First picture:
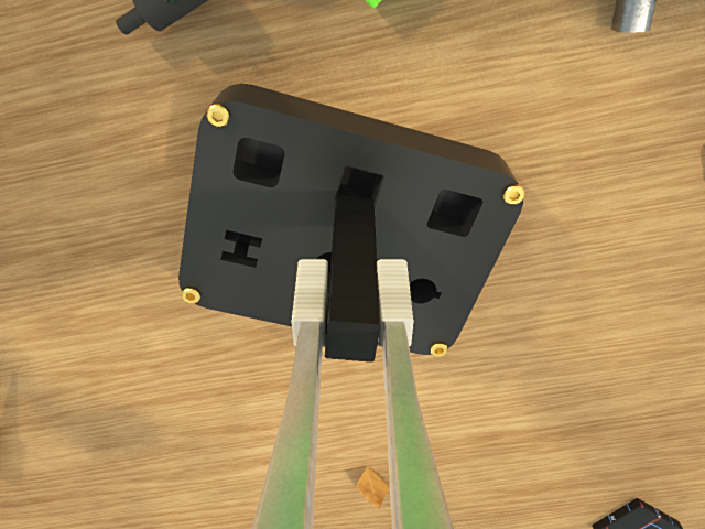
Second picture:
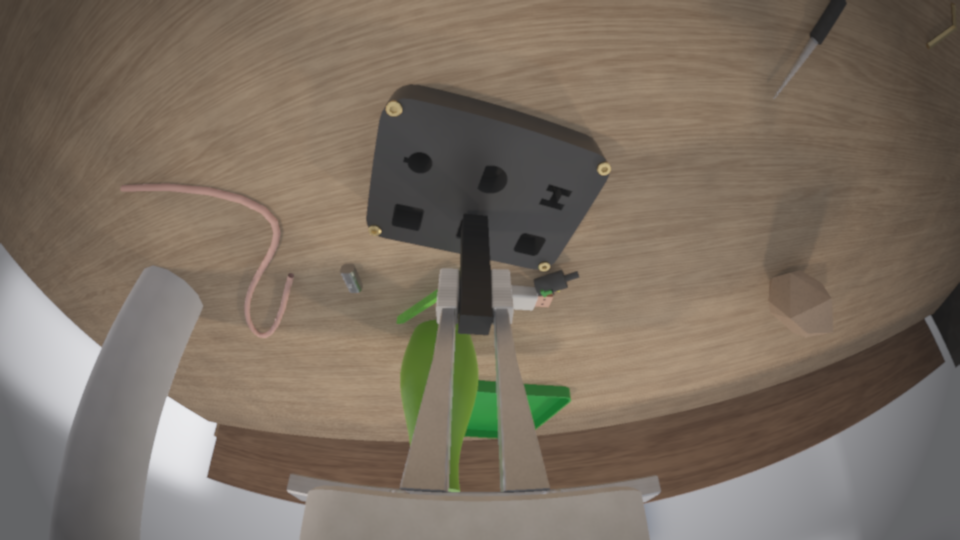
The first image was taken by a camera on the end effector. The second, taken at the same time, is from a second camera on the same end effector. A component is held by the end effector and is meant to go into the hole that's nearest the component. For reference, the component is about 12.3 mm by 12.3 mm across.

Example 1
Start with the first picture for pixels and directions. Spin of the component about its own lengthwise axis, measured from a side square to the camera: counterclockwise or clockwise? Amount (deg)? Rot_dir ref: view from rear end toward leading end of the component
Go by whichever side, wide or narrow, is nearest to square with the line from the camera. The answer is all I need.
5.6 degrees clockwise

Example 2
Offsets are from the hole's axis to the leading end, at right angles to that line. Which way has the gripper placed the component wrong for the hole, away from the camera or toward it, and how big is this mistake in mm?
Away from the camera, 7 mm.

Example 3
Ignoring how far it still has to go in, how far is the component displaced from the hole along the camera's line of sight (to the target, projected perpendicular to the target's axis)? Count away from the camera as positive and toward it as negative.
+7 mm

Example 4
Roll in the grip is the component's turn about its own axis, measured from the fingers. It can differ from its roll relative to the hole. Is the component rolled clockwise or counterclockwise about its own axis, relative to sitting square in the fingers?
clockwise

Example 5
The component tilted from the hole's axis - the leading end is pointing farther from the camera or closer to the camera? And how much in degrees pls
2.0 degrees closer

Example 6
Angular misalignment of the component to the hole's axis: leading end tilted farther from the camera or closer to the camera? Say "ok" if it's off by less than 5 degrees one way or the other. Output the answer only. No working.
ok

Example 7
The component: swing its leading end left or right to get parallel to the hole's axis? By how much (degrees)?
0.4 degrees left

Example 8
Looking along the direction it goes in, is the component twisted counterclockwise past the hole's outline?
Yes.

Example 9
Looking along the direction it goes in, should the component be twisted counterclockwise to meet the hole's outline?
No.

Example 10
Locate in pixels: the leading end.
[353, 213]

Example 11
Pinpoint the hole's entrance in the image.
[359, 189]

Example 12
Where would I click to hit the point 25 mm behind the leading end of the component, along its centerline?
[352, 256]

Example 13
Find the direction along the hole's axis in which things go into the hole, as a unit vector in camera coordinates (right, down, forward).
[0.00, -0.55, 0.84]

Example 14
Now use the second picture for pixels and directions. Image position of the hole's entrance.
[470, 231]

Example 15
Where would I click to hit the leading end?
[474, 224]

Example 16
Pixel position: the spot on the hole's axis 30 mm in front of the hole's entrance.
[469, 274]

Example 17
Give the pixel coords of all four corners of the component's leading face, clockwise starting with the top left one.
[463, 213], [488, 215], [484, 234], [460, 232]

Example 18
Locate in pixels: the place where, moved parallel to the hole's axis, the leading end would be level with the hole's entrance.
[474, 220]

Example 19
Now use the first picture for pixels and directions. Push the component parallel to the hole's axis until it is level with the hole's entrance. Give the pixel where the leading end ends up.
[353, 209]

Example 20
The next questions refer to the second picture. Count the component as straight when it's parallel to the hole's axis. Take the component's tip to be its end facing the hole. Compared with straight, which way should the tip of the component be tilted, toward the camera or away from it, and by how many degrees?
Toward the camera, 2.0°
